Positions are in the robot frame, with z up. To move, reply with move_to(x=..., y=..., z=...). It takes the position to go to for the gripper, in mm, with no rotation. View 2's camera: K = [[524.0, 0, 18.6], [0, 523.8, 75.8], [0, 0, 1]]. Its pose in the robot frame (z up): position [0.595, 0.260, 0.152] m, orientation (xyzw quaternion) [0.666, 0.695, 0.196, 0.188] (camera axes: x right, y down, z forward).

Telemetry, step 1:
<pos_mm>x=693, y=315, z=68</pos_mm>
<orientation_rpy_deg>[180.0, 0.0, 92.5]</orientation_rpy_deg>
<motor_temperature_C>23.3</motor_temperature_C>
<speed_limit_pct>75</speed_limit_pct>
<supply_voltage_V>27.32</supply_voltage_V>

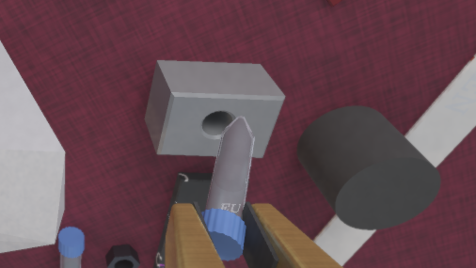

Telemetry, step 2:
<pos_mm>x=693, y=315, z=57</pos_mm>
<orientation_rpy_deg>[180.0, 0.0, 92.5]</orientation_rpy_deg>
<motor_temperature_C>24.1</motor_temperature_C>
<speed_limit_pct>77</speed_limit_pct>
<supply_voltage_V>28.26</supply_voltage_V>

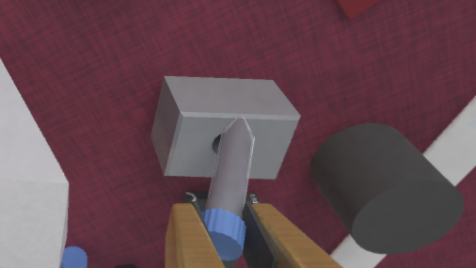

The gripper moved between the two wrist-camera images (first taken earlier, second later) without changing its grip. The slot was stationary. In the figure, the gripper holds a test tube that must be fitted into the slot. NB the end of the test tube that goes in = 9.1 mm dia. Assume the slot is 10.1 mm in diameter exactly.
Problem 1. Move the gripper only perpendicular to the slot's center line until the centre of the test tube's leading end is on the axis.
move_to(x=704, y=314, z=57)
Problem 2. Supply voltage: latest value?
28.26 V
